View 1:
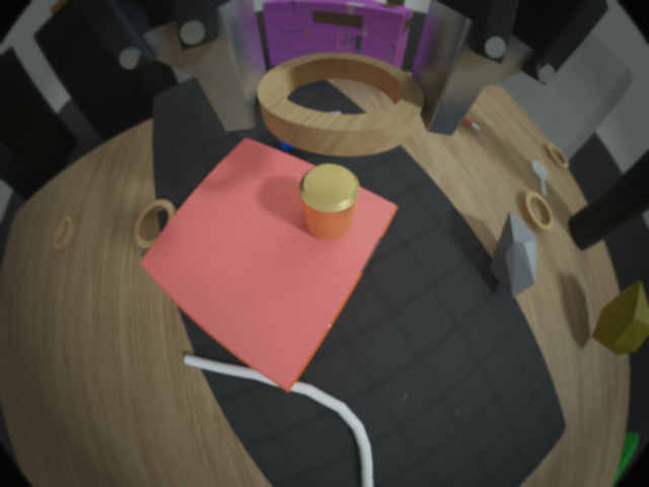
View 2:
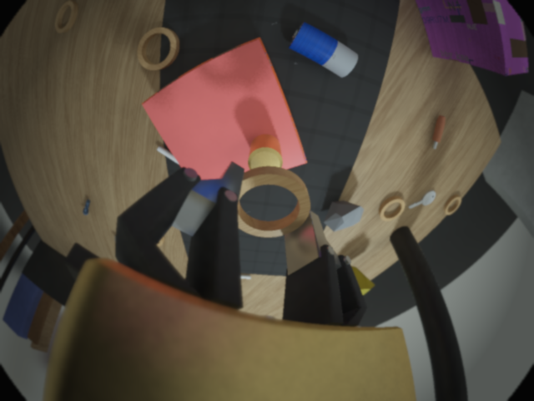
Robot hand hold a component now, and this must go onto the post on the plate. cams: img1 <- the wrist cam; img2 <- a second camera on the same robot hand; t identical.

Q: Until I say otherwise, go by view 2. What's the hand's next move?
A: It's lined up and straight, so slide it straight on.
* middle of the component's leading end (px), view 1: (340, 103)
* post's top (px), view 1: (329, 183)
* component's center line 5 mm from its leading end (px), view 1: (340, 88)
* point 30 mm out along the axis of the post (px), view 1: (331, 121)
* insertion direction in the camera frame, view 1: [0.00, 0.39, 0.92]
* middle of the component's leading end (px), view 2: (268, 200)
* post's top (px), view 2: (265, 164)
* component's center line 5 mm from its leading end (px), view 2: (268, 206)
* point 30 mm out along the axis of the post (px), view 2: (264, 191)
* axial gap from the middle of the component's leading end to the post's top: 36.3 mm
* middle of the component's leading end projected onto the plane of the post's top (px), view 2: (268, 166)
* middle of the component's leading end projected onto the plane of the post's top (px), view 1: (335, 182)
